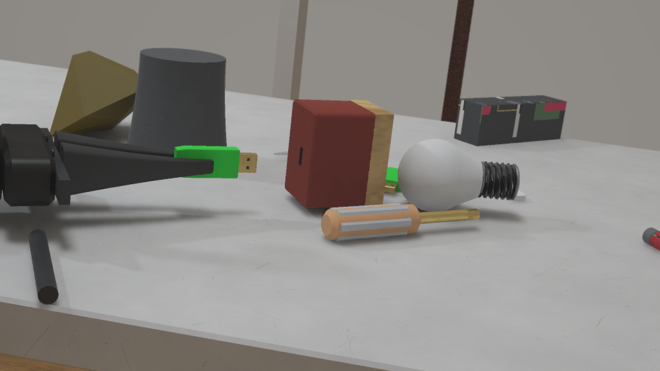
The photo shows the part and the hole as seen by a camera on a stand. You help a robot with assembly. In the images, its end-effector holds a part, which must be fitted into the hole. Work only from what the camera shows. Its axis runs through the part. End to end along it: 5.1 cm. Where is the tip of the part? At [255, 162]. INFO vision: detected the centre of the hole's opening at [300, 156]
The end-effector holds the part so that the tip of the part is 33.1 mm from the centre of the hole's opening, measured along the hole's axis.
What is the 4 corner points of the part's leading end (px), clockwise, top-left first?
[255, 152], [257, 154], [256, 173], [254, 171]

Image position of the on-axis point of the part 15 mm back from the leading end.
[232, 162]

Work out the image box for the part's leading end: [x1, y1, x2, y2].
[254, 152, 257, 173]

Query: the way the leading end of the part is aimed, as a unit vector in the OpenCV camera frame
[0.94, 0.01, 0.35]

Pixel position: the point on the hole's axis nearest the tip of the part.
[252, 156]

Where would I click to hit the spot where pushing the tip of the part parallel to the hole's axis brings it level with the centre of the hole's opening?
[304, 163]

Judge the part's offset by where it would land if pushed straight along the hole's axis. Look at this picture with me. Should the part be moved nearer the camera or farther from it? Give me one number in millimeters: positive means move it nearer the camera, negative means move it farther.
-7.3 mm

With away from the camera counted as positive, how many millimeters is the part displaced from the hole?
-7.3 mm

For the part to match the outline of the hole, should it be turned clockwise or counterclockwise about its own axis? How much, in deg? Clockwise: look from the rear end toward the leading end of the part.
0°

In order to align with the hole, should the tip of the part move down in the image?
no

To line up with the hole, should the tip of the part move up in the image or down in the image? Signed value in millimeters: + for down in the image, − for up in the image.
-4.2

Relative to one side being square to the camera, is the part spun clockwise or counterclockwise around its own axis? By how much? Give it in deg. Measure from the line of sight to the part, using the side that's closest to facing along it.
15° clockwise
